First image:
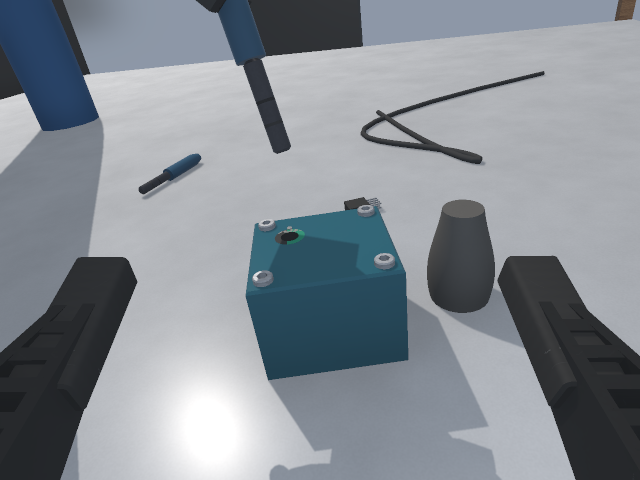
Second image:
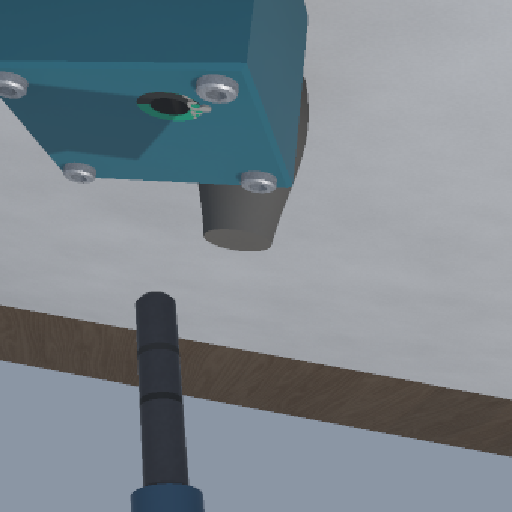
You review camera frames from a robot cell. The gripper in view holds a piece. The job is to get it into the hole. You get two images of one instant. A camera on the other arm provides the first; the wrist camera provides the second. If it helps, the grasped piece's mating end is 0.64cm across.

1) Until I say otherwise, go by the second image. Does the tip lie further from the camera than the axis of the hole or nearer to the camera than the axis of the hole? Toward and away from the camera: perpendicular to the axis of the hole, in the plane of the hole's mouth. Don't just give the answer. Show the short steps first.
The second image: tip at (154, 297), hole at (169, 106)
The first image: tip at (283, 151), hole at (289, 236)
Let g be the gap along the axis, d the offset away from the second image's camera, and s the offset to the right in the second image
s ≈ 2.3 mm
In the second image it looks 29.9 mm out along the axis: 0.91 g + 0.41 d = 29.9
In the first image it looks 3.0 mm across the axis (right is positive): 0.93 d + 0.37 s = 3.0
Solving: g = 31.8 mm, d = 2.3 mm
So: Further

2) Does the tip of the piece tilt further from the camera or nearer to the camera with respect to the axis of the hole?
Further
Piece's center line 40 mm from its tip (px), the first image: (239, 27)
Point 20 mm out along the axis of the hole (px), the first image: (280, 186)
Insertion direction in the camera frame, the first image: [0.12, 0.86, 0.50]
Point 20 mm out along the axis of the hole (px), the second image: (152, 219)
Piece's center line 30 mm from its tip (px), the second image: (166, 496)
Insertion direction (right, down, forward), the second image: [0.18, -0.88, 0.43]
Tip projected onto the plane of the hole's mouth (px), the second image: (181, 114)
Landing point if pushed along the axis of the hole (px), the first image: (297, 233)

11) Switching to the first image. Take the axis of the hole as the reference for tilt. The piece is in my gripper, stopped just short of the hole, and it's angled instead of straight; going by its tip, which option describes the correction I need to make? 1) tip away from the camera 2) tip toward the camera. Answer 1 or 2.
1

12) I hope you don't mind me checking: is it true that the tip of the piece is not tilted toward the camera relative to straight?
No

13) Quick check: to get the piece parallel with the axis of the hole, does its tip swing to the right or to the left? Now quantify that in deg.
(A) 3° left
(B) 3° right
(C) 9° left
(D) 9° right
C

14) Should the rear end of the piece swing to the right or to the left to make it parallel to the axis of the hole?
Right
